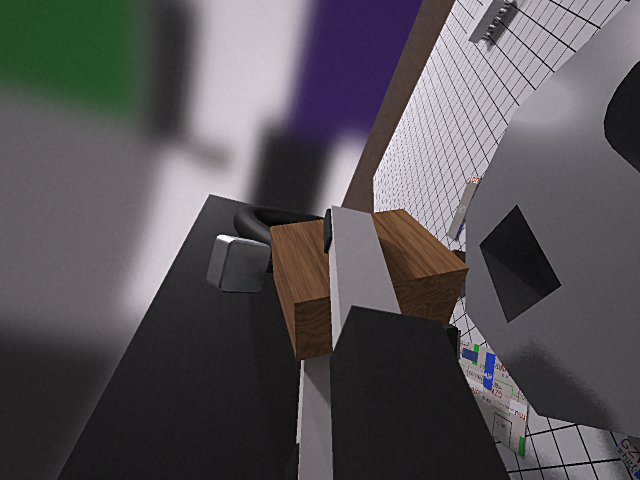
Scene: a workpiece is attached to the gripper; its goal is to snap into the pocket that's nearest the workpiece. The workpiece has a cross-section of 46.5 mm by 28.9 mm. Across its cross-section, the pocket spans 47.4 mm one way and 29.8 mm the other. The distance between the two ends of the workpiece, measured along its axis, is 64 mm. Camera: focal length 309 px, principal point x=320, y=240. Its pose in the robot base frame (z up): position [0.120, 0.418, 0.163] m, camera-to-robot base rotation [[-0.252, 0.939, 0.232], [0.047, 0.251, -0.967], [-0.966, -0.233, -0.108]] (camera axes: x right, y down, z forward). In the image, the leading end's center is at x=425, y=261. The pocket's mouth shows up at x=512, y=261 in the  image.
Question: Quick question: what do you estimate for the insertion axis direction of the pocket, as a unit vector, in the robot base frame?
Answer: [0.00, 0.00, -1.00]
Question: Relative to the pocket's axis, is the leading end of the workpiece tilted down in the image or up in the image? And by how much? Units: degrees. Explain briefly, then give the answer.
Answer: Leading end at x=425, y=261
50 mm back along its center line: x=317, y=281
If it were straight, that would be at x=316, y=234
The difference has a component of 43.2 px down in the image
At about 2.41 px/mm, that's 43.2 / 2.41 = 17.9 mm
Its tail end leans asin(17.9 / 50) = 21° that way, so its leading end points up in the image
Answer: up, 21°
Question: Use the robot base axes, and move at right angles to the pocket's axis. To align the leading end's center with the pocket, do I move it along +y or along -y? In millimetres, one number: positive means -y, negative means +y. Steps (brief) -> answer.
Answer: Move down in the image ≈ -9.3 mm, along [0.98, 0.18, 0.00]
Move farther from the camera ≈ 0.5 mm, along [0.18, -0.98, 0.00]
y: -9.3 × 0.18 + 0.5 × -0.98 = -2.2 mm
Answer: 2.2
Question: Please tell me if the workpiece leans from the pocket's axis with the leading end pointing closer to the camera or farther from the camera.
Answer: farther
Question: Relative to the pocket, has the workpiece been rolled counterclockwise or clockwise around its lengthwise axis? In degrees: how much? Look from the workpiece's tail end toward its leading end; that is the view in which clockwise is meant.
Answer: counterclockwise, 15°
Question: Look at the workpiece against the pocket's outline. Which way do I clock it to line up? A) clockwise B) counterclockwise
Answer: A
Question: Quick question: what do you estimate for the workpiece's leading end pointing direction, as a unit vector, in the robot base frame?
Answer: [-0.32, -0.24, -0.92]
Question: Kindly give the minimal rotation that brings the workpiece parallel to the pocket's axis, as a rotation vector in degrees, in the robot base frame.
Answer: [14, -19, 0]
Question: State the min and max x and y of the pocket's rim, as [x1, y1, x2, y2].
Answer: [479, 204, 561, 323]
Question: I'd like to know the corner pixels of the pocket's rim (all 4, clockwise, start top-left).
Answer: x=516, y=204, x=561, y=285, x=507, y=323, x=479, y=245
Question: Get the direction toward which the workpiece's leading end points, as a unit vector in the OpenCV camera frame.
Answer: [0.96, -0.15, 0.26]
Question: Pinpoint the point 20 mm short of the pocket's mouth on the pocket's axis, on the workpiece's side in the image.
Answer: x=472, y=251
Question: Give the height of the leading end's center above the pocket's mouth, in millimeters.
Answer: 40.3 mm
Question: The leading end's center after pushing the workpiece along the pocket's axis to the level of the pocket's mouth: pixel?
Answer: x=507, y=281
